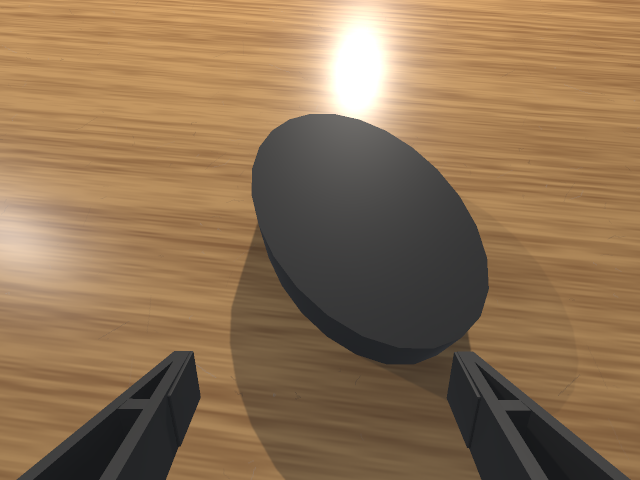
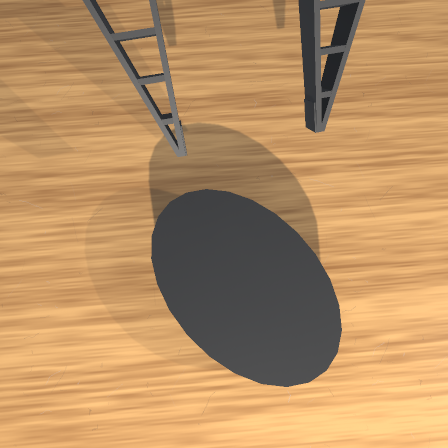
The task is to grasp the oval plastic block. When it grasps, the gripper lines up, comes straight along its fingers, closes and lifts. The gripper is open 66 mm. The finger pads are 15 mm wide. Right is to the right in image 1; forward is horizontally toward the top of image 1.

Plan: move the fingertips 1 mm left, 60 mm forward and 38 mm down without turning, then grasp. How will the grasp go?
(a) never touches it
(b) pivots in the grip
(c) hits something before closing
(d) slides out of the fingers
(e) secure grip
c

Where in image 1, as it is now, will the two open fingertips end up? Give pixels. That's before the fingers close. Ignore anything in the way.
(244, 242) and (397, 242)
